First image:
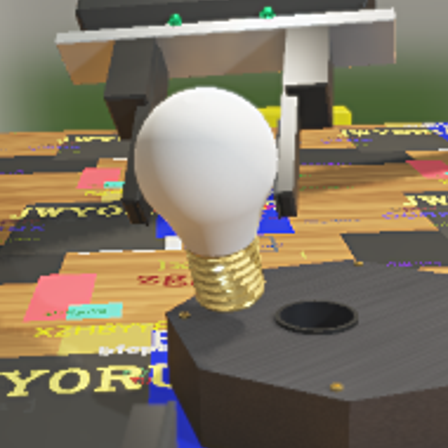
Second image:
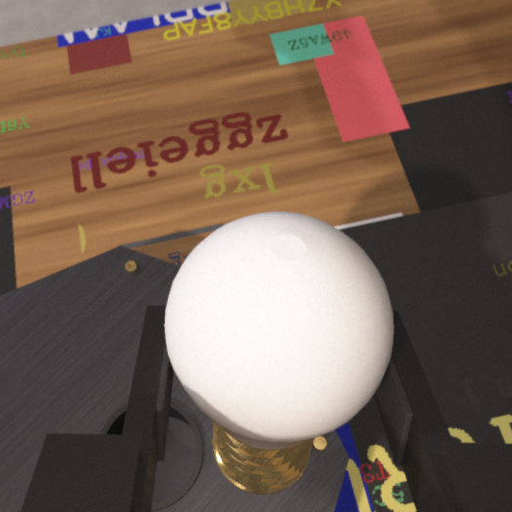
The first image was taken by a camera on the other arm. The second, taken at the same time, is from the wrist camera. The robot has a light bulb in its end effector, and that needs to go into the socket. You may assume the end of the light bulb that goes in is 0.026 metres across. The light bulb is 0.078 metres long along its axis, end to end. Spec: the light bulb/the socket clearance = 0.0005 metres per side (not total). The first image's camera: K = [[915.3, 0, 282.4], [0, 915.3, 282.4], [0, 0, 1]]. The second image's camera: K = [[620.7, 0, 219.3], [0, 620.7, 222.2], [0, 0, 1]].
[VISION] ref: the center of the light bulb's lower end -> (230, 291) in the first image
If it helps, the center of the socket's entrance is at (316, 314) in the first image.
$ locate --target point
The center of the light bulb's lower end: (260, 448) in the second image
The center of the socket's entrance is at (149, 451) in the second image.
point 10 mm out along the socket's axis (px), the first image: (317, 288)
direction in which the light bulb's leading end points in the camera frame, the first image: [0.11, 0.77, 0.63]
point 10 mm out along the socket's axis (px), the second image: (142, 447)
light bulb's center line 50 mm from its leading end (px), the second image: (275, 338)
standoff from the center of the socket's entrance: 8.0 mm
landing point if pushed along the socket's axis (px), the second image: (260, 451)
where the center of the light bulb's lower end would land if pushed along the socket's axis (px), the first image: (231, 311)
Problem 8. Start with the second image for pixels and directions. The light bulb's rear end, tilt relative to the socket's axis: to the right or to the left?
right
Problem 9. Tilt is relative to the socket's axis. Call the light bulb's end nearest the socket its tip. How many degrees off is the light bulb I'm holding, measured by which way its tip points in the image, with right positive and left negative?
-4°
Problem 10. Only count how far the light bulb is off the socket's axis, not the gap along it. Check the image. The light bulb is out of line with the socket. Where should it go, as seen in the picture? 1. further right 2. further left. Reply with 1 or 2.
2
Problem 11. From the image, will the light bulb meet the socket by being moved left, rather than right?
Yes
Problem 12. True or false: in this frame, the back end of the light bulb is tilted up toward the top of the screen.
True
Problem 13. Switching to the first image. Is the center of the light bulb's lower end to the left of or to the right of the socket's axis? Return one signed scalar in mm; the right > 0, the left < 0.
-31.1
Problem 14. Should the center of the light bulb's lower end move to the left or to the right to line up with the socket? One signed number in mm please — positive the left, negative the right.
-31.1
